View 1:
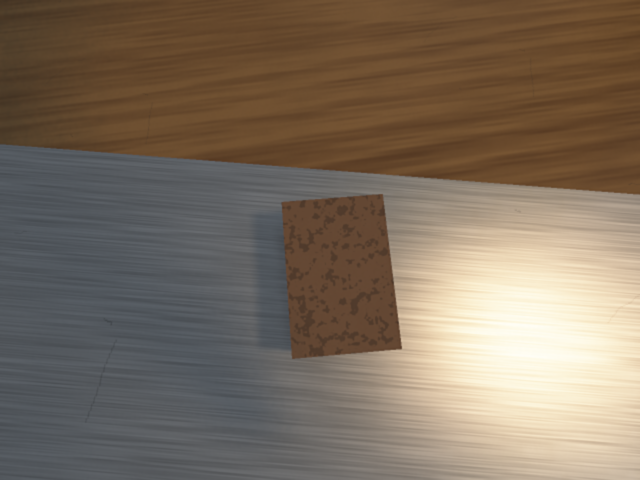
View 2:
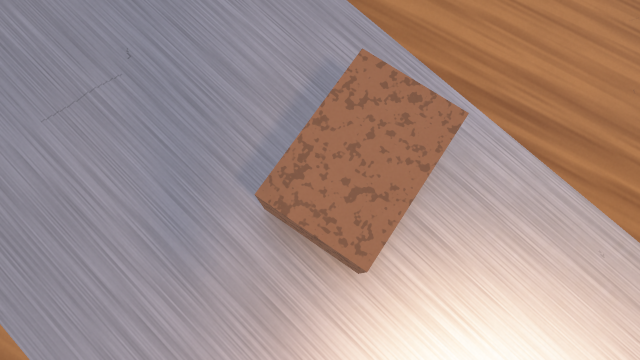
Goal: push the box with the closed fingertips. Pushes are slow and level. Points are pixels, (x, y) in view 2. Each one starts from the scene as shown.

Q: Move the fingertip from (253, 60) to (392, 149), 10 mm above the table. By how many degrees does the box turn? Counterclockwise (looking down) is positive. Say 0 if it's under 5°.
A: -50

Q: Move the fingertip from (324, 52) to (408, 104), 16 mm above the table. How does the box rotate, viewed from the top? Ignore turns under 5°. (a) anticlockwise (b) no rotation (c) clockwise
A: c

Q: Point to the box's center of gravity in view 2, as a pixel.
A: (360, 164)

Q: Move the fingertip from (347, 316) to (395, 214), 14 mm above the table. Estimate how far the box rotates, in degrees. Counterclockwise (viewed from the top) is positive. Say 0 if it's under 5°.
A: 30

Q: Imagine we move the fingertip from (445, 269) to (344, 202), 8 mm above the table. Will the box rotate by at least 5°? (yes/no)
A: yes

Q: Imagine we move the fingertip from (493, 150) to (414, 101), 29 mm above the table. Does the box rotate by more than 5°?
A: Yes.

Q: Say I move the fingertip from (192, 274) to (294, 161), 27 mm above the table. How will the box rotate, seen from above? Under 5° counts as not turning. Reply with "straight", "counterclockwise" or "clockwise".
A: clockwise

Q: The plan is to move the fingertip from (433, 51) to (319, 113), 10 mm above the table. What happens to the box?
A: It slides, and turns counterclockwise by about 30° (seen from above).

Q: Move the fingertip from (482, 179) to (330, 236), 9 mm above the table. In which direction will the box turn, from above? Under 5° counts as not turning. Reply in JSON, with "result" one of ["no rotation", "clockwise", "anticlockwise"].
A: {"result": "clockwise"}

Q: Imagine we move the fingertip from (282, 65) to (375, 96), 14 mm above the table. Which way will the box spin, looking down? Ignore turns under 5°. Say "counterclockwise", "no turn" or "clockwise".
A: clockwise
